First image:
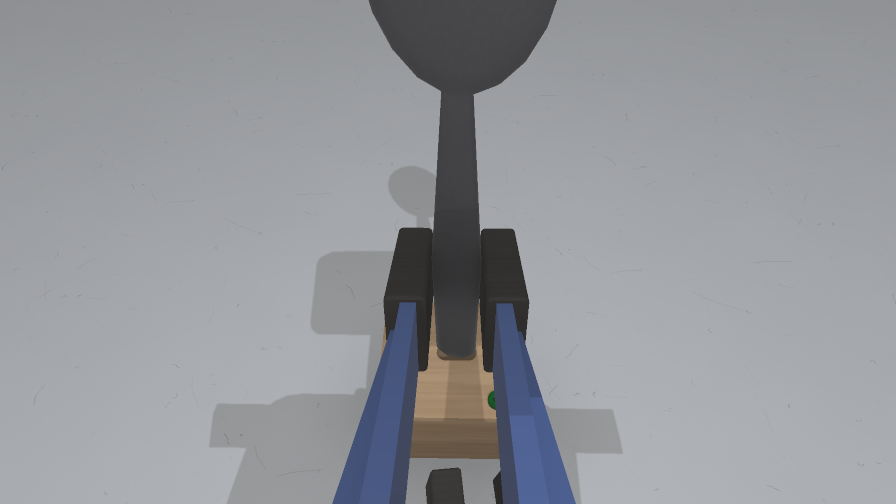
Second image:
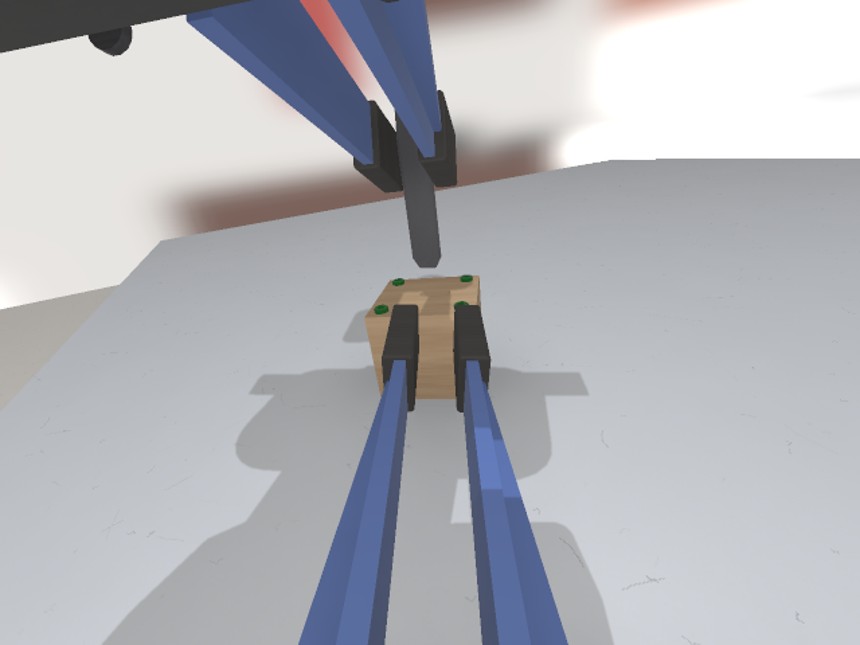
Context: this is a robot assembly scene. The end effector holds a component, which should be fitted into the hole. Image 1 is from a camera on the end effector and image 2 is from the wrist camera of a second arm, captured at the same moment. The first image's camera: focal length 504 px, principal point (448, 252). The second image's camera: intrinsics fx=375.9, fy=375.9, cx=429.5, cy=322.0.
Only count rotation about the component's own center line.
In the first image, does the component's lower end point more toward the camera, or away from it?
Away
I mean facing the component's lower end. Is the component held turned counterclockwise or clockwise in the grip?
Counterclockwise
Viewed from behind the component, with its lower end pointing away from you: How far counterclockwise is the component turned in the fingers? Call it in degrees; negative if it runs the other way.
-10
